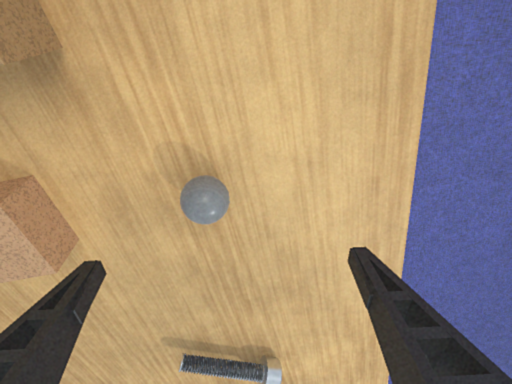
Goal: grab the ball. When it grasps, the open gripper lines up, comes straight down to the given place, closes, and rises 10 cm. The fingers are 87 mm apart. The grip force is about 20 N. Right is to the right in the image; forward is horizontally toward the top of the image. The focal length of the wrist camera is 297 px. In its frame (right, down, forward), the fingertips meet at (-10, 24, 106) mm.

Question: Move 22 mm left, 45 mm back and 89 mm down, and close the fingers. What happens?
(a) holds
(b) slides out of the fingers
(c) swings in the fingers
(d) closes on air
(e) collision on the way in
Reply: b

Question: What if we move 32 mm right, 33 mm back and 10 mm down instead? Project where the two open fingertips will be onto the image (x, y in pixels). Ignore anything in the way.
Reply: (206, 298) and (399, 288)

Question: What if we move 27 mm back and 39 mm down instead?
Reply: (148, 244) and (316, 235)
